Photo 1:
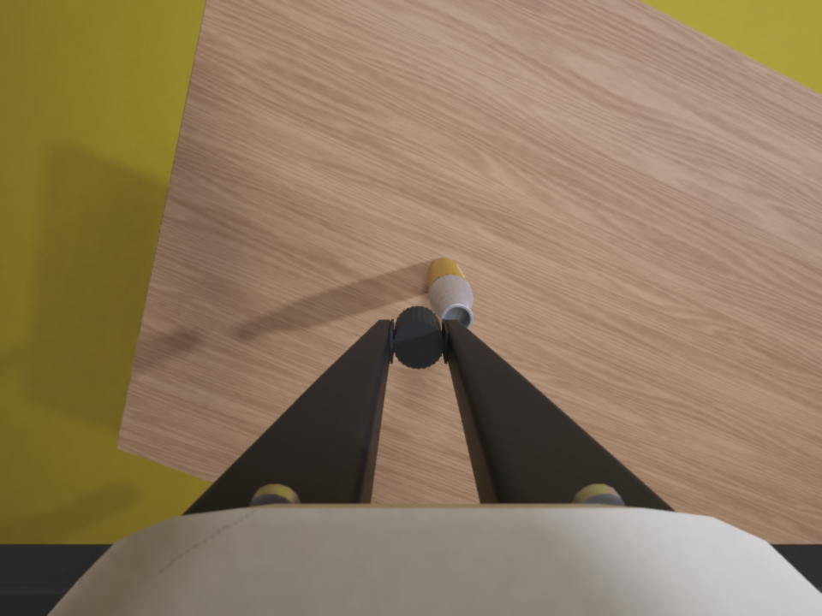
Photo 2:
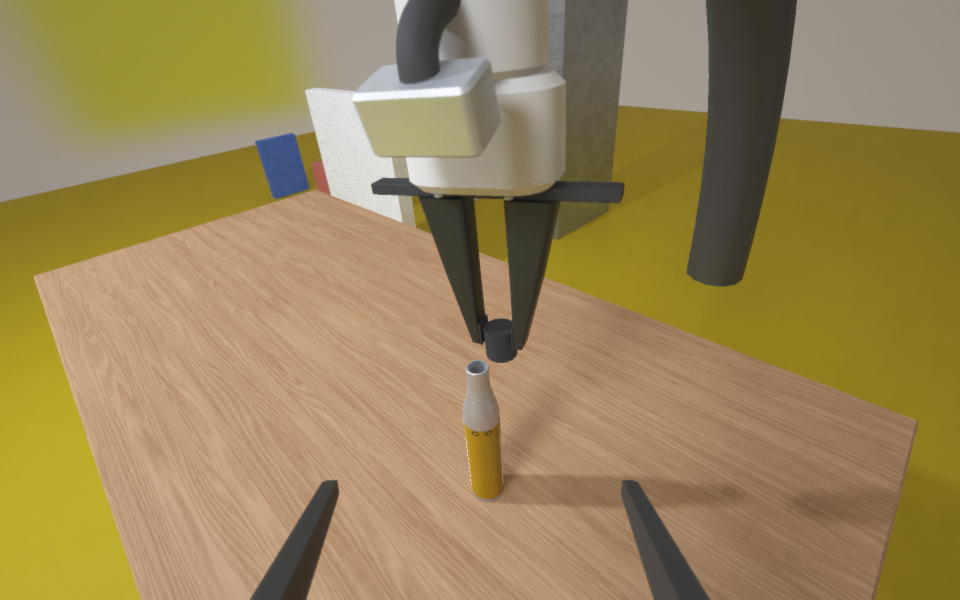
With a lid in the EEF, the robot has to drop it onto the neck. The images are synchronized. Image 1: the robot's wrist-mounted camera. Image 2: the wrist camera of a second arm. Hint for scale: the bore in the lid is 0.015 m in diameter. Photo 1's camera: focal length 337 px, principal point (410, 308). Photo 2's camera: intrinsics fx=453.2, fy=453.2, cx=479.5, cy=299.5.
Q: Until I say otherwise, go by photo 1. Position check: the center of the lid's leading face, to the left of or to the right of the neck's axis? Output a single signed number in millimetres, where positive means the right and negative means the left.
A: -17.5

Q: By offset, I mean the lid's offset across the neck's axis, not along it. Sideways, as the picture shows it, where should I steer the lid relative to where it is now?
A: Further right

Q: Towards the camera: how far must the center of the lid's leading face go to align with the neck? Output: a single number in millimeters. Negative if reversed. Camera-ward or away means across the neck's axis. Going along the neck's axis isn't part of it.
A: -4.5

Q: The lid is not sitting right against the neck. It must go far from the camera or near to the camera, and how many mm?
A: Far from the camera, by 4.5 mm.
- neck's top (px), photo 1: (457, 319)
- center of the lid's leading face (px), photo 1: (417, 327)
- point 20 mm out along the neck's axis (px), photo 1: (462, 335)
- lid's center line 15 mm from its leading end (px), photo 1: (418, 341)
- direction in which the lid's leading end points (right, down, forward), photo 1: [0.00, -0.30, 0.95]
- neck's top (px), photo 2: (477, 367)
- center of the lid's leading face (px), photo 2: (501, 353)
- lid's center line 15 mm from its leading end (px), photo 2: (500, 332)
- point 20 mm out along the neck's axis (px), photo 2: (474, 341)
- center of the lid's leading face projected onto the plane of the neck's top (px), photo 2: (502, 374)
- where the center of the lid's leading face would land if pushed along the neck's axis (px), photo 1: (418, 314)
